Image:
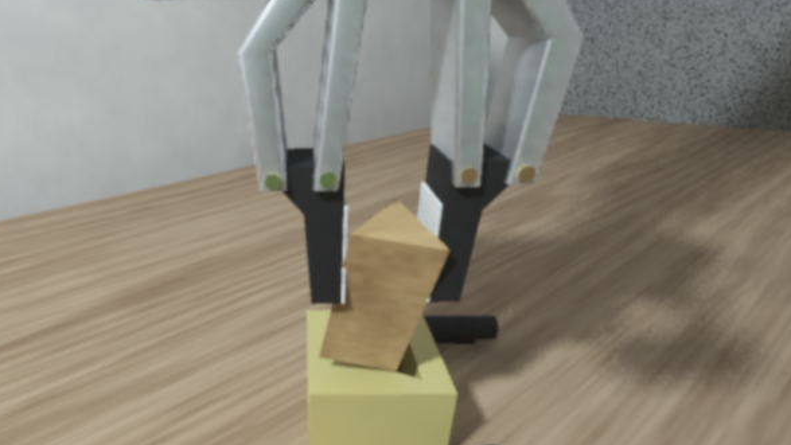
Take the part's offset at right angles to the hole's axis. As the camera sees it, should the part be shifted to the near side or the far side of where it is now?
the far side
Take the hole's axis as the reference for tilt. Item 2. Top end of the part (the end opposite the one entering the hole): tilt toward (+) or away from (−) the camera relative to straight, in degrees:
12°
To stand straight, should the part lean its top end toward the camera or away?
away
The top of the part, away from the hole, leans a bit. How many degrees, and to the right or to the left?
11° to the right
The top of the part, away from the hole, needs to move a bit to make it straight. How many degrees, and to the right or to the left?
11° to the left
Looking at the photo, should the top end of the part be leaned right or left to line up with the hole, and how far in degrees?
Left, 11°
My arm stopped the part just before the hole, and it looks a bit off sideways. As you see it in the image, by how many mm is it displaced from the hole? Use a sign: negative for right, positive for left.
+11.8 mm
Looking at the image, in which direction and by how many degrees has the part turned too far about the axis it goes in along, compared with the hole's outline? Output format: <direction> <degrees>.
counterclockwise 26
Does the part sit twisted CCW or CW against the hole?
It sits twisted 26° CCW.
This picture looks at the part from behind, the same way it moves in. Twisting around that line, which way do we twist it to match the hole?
Clockwise.
